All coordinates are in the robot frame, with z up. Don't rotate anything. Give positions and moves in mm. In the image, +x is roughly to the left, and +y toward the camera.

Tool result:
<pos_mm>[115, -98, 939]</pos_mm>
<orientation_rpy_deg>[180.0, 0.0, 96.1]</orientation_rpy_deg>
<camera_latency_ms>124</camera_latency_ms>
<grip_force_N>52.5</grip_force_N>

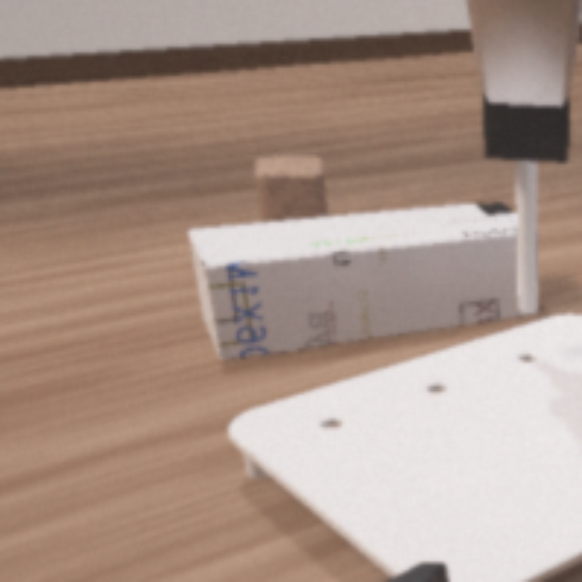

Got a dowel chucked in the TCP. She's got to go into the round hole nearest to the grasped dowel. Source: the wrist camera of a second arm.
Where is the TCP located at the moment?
[115, -98, 939]
